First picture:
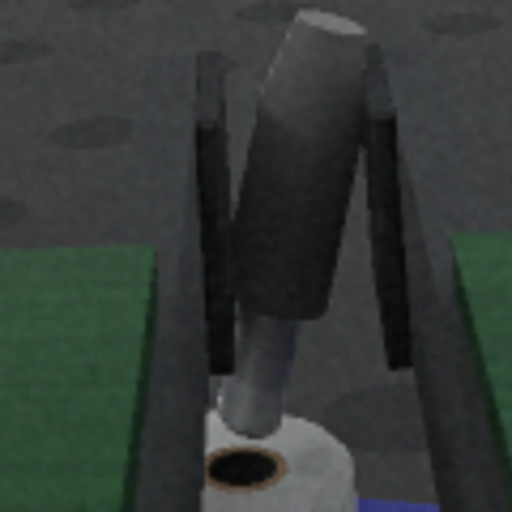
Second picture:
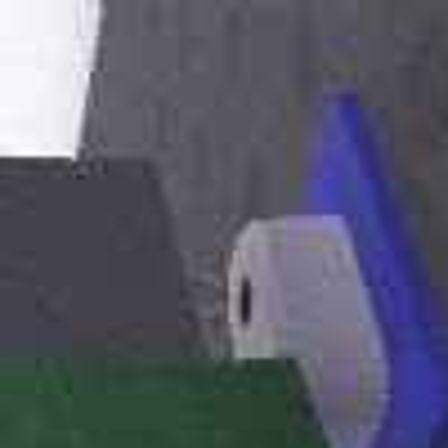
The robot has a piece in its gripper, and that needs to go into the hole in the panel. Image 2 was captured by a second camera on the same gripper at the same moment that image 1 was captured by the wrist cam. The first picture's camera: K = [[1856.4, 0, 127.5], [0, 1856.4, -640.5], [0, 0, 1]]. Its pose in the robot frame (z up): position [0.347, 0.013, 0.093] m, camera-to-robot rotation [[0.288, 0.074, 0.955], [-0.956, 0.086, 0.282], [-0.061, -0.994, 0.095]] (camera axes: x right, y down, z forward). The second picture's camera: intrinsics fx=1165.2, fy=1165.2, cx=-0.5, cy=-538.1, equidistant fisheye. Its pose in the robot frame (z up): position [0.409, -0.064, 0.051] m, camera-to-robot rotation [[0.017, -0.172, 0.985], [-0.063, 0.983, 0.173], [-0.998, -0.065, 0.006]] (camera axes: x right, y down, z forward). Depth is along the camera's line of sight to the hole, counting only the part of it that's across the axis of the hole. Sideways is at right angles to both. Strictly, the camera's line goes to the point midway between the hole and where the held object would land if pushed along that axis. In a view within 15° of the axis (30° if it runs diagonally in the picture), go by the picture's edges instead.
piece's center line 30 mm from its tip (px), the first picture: (321, 69)
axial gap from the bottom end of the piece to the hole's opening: 3.3 mm
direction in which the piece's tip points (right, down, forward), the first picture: [-0.22, 0.97, -0.09]
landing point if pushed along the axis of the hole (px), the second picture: (246, 298)
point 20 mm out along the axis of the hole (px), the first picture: (226, 221)
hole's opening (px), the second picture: (245, 301)
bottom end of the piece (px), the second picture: (220, 299)
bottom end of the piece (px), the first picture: (246, 427)
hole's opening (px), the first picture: (241, 468)
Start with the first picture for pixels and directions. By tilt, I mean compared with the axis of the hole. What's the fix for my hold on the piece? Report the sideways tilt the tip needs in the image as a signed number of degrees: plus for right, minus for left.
16.2°
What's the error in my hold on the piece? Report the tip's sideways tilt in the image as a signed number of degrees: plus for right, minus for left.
-16.2°
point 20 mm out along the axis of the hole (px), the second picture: (84, 303)
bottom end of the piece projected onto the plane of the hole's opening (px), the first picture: (248, 468)
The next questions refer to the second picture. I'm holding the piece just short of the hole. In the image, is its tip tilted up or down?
Down
